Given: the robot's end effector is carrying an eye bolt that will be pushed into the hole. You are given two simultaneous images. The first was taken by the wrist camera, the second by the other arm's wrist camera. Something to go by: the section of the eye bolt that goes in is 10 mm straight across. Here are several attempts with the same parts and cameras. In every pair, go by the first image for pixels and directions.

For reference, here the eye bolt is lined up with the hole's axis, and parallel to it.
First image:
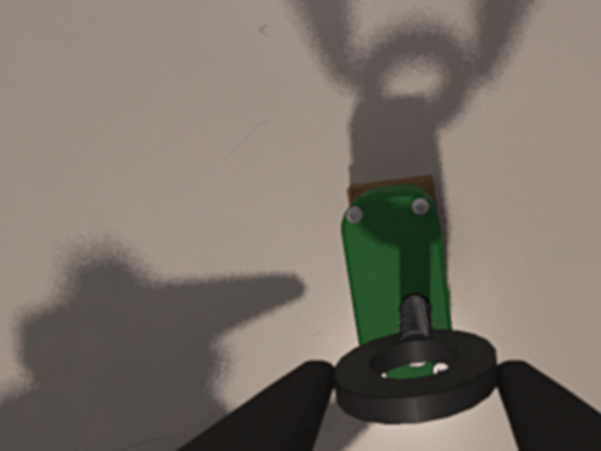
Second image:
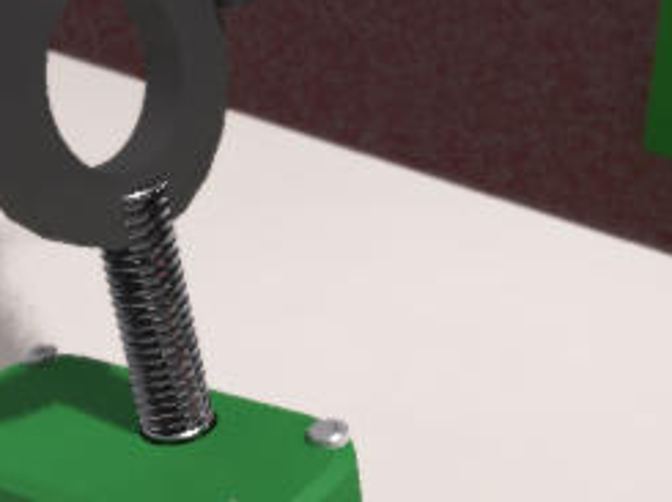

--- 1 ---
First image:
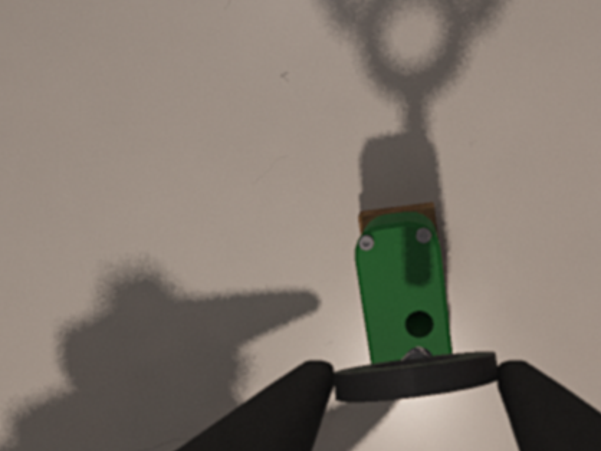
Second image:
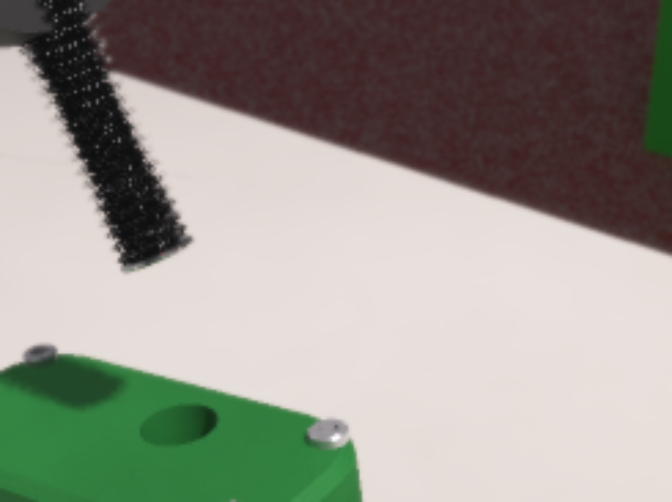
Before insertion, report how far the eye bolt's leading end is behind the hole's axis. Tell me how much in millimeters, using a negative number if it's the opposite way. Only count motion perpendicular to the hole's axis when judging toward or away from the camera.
3.9
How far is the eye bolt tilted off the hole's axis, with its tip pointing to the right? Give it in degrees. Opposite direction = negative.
1
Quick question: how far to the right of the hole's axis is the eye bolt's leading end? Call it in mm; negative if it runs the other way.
-0.3
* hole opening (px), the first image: x=419, y=324

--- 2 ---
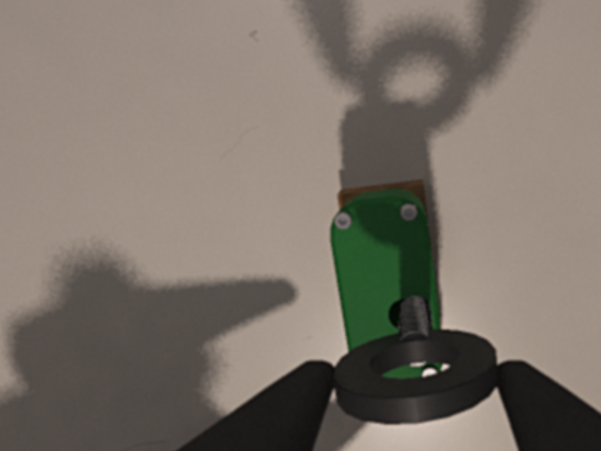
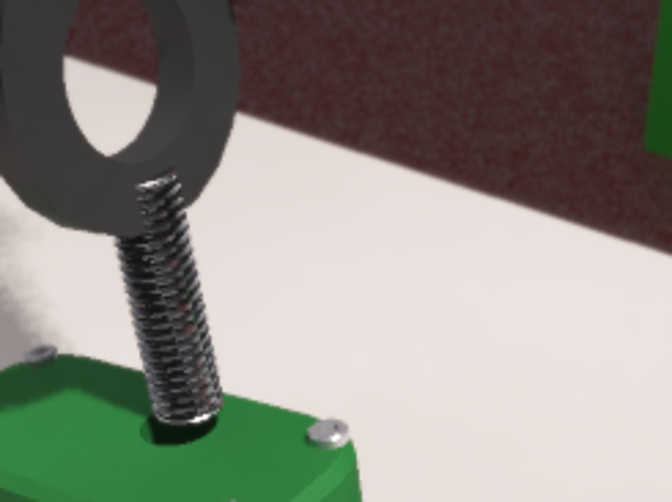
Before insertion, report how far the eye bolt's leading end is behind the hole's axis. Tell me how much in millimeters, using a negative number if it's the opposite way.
-1.9
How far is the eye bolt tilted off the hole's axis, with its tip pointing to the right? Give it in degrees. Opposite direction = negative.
0
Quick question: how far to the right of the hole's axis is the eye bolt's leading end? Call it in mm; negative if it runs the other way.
3.5
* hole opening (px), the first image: x=404, y=314

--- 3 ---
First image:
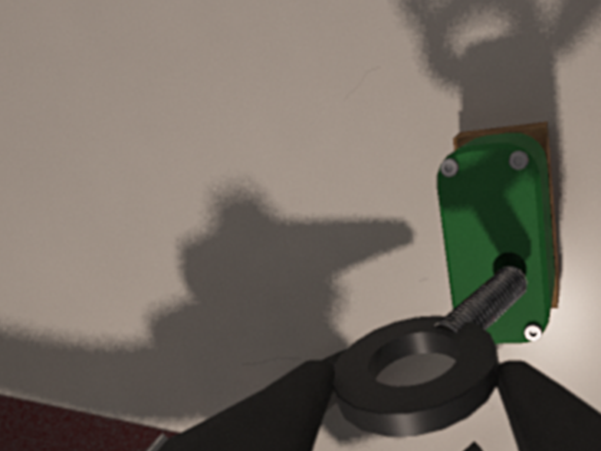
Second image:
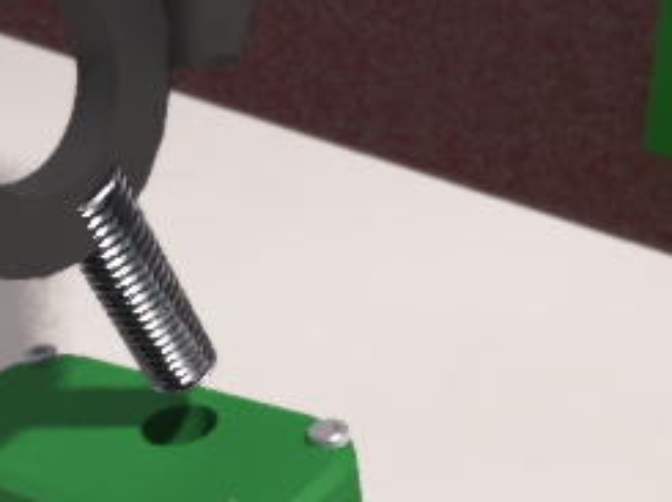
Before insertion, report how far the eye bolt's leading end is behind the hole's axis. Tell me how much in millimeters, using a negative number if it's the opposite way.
0.2
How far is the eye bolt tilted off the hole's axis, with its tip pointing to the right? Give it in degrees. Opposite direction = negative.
18
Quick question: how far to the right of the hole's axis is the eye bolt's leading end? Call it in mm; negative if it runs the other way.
2.2
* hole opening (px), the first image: x=509, y=268

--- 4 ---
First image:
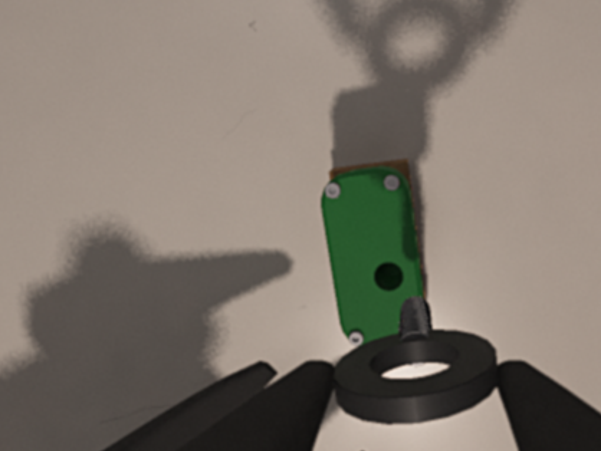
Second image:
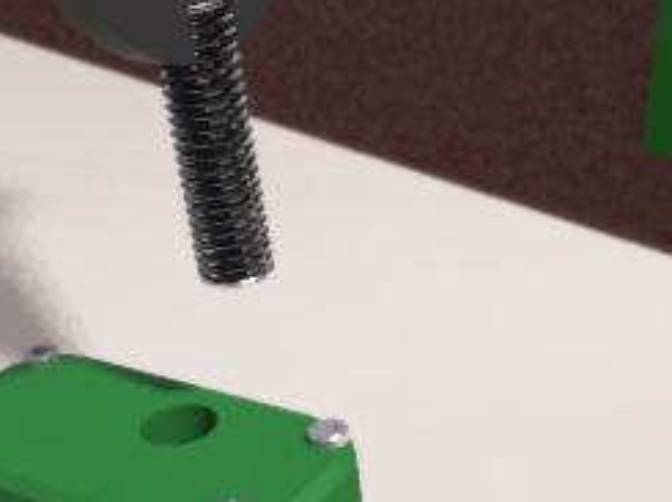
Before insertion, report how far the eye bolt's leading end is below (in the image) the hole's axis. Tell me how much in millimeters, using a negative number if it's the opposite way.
6.3
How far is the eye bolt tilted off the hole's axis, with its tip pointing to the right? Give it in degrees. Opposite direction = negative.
0
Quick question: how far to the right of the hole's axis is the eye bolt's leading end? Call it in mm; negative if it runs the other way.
9.6
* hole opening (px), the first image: x=388, y=276

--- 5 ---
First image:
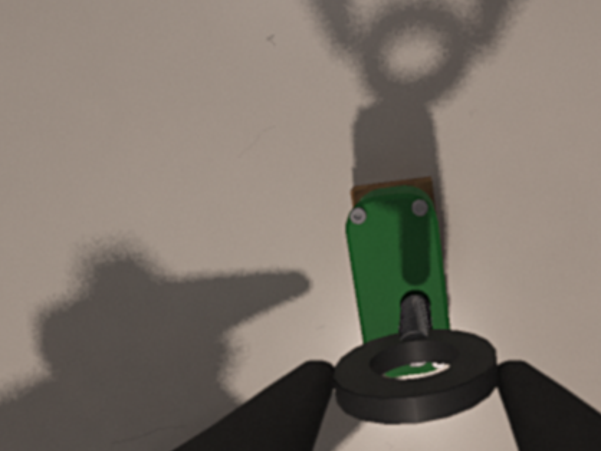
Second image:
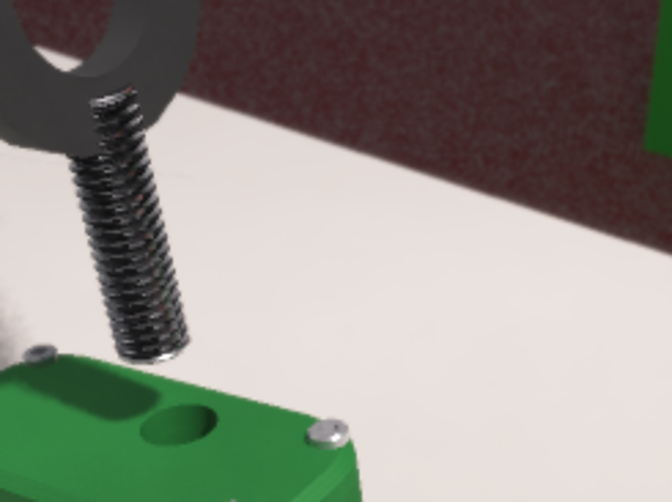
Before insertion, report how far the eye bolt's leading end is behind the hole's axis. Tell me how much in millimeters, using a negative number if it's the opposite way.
-1.8
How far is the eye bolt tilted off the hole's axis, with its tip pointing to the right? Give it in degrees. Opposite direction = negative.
0
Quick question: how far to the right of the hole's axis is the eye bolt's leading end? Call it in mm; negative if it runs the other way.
0.1
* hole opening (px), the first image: x=415, y=304
